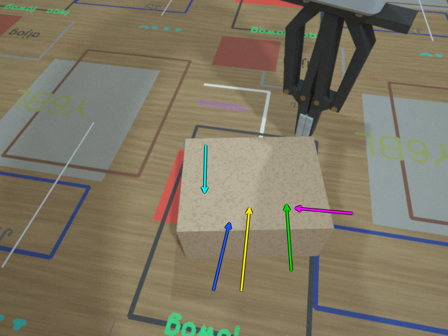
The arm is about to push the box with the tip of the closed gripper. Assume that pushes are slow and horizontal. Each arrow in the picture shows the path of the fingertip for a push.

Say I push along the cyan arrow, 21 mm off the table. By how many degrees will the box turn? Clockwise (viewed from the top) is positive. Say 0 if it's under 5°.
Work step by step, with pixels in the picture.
The push goes from (205, 145) to (204, 192).
In the picture, it goes mostly down.
The center of mass is at (251, 196).
The push's line passes left of the center of mass.
Pushing down, left of the center of mass, turns it counterclockwise.
Answer: -29
